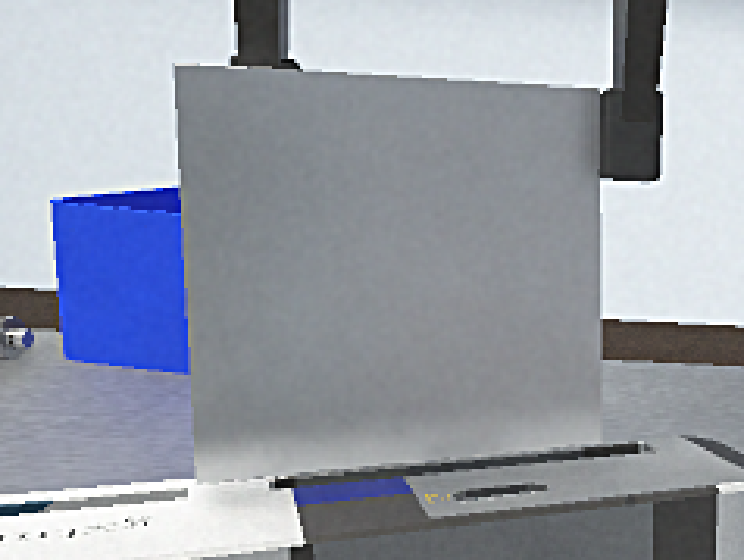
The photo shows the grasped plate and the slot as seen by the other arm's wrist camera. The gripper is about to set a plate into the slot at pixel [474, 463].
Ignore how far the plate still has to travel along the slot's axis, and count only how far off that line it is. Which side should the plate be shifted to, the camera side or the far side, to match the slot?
The far side, 5.5 mm.

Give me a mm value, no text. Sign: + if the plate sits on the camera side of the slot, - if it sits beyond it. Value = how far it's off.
5.5

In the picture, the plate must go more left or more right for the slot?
More right
